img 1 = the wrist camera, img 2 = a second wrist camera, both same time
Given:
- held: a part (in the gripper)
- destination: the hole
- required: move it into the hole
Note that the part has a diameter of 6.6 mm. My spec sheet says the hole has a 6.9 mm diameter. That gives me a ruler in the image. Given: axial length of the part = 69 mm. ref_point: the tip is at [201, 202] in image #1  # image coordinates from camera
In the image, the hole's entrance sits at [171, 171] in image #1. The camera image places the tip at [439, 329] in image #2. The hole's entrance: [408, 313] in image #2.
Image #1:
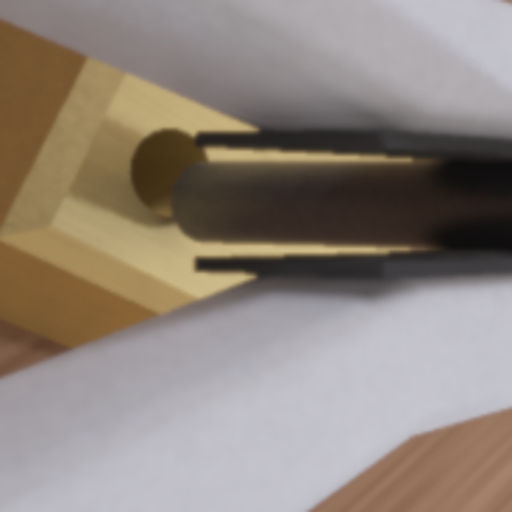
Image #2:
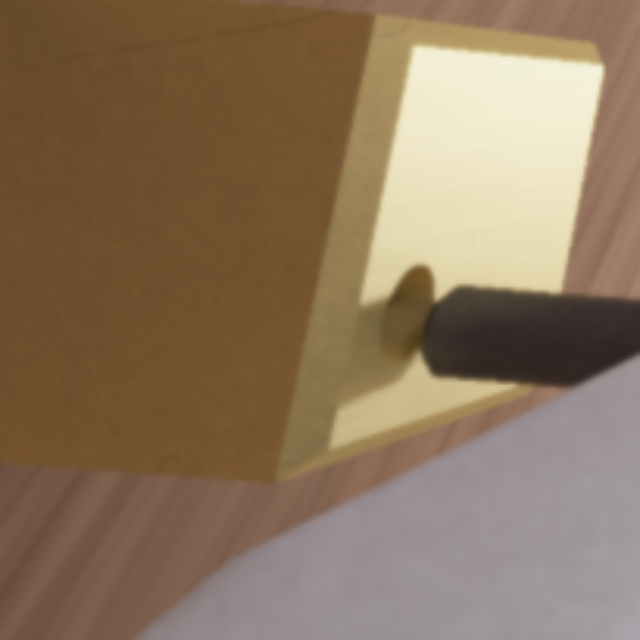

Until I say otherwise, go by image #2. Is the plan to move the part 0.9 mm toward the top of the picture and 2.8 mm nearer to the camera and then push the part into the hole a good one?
Yes. It's already straight, so go ahead.
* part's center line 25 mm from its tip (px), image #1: [449, 205]
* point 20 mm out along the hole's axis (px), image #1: [367, 172]
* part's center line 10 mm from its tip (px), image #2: [582, 341]
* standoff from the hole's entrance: 1.1 mm
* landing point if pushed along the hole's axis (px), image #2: [424, 328]
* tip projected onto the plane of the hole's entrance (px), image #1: [191, 202]
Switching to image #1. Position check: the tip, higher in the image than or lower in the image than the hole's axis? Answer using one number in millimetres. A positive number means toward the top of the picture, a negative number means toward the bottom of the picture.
-2.4
